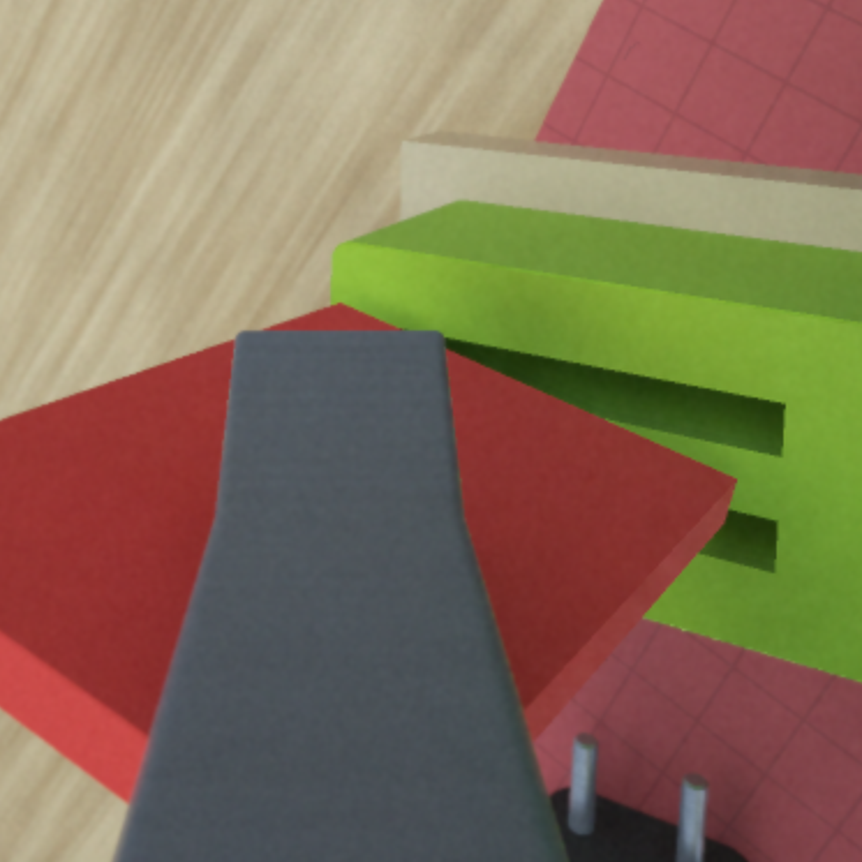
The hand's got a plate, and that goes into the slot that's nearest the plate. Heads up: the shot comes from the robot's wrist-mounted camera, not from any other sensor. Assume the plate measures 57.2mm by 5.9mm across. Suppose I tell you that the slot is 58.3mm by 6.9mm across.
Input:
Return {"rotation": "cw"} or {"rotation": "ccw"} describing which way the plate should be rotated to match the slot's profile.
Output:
{"rotation": "ccw"}
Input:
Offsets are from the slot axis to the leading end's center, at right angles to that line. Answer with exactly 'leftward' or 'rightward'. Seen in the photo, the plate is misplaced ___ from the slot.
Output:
leftward
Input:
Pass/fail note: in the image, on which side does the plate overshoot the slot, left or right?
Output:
Left
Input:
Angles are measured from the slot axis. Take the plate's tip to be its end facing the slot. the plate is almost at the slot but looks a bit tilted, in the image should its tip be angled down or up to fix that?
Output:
its tip should be angled up.
